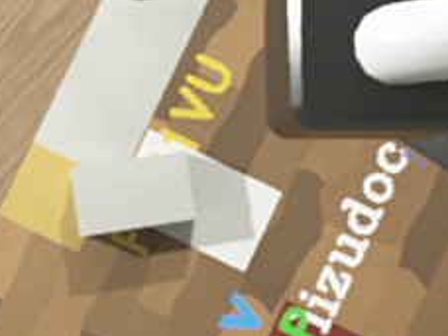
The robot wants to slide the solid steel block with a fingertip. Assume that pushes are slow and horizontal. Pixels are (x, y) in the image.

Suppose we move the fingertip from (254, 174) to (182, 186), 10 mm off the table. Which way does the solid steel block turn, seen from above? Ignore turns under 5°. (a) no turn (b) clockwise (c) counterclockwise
a
